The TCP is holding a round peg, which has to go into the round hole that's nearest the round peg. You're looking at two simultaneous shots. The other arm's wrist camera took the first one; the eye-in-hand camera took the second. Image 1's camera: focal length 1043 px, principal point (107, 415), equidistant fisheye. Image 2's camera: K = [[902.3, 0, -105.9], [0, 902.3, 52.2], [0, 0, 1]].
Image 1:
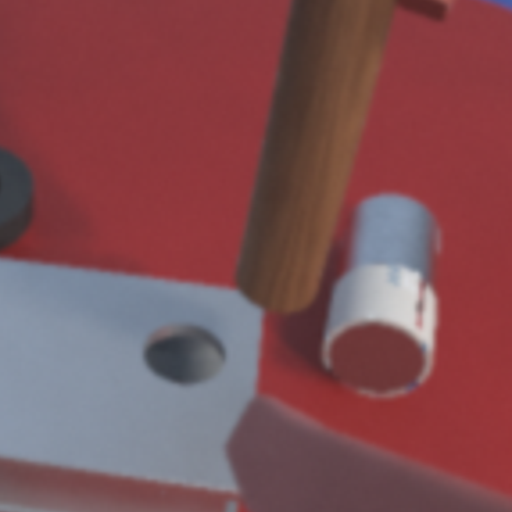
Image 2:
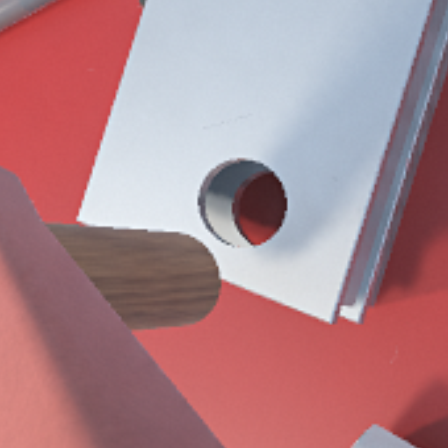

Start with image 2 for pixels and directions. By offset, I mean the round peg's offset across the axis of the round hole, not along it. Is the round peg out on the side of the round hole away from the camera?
Yes

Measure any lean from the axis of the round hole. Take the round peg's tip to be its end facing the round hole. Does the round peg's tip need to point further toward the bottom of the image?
Yes

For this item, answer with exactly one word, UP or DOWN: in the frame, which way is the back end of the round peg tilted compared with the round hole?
DOWN

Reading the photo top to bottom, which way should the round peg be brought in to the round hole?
Toward the top

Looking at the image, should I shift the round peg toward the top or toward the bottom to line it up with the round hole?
Shift it toward the top of the image.

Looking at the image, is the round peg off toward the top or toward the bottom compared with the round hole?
It's off toward the bottom of the image.
